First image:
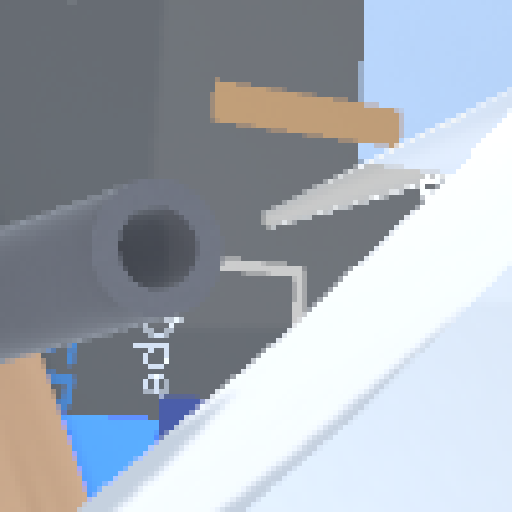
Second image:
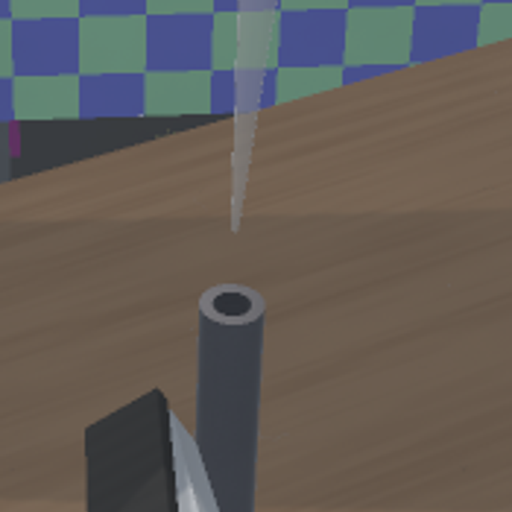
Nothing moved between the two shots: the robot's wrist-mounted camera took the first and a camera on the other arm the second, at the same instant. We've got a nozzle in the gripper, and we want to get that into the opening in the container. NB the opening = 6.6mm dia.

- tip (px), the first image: (270, 219)
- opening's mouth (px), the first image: (158, 247)
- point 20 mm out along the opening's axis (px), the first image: (288, 207)
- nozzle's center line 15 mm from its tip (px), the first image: (379, 177)
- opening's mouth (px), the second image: (232, 304)
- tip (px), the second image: (234, 229)
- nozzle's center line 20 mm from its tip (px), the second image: (244, 128)
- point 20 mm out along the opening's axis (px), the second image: (236, 207)
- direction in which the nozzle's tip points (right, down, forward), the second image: [-0.03, 0.85, 0.53]
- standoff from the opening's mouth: 16.1 mm
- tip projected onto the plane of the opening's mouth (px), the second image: (231, 306)
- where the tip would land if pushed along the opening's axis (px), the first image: (166, 251)

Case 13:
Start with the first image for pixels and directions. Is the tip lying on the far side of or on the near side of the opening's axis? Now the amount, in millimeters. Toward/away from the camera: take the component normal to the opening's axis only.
0.6 mm to the far side

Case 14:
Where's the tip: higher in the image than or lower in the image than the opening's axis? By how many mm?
0.5 mm lower

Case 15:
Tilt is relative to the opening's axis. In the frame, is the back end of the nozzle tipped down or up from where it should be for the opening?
up

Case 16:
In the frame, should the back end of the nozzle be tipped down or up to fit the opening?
down
